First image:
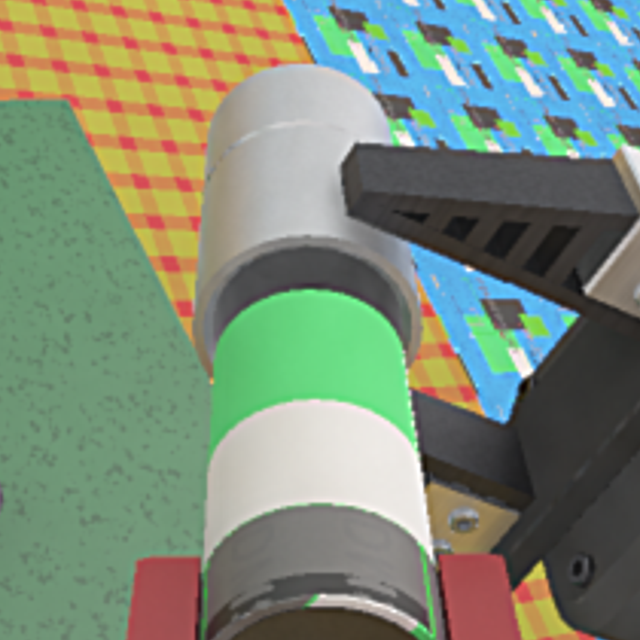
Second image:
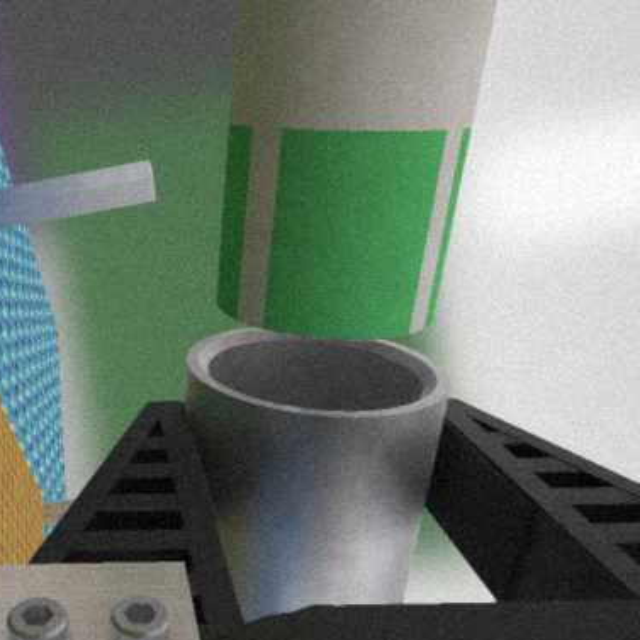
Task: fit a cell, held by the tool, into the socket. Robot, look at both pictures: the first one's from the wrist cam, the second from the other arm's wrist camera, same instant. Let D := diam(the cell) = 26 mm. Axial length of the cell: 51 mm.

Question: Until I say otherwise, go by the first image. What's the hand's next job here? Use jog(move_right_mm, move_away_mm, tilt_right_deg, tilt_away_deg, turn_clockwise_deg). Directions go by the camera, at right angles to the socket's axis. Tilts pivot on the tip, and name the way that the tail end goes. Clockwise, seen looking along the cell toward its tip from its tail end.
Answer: jog(0.0, 0.0, 0, 0, 0)
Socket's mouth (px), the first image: [307, 330]
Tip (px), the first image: [308, 365]
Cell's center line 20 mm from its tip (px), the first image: [313, 472]
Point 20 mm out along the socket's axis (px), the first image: [311, 430]
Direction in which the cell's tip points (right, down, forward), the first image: [0.01, -0.47, 0.88]
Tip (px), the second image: [320, 308]
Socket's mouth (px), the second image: [313, 364]
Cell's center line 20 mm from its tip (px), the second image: [343, 139]
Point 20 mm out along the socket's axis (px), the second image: [334, 206]
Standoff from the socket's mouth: 7 mm
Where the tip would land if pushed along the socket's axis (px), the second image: [313, 364]
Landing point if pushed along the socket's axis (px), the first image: [307, 330]
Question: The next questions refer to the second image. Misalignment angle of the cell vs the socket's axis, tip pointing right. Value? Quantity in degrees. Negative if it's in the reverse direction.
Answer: 0
